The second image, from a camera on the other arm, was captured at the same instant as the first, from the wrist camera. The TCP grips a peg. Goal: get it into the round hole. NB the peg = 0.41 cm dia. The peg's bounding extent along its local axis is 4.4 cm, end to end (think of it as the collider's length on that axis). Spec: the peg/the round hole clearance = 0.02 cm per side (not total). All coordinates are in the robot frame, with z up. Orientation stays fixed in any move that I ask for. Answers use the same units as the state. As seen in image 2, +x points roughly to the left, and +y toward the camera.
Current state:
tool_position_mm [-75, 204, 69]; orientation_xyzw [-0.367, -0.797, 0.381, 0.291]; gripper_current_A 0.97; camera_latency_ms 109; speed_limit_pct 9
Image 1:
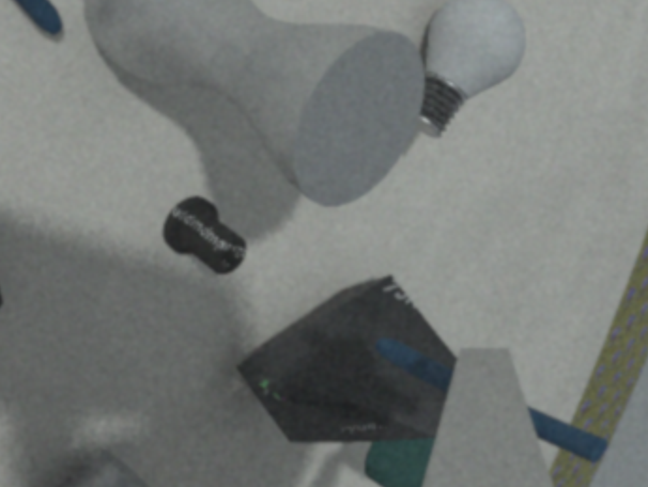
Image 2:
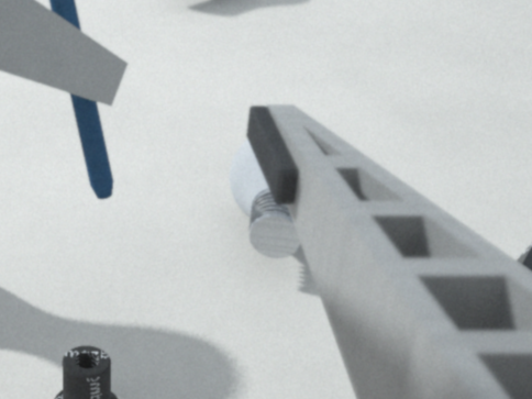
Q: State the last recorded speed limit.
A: 9%
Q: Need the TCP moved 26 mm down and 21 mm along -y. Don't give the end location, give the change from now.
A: [0, -21, -26]
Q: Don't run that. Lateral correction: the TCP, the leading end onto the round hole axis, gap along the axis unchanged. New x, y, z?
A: [-72, 206, 69]
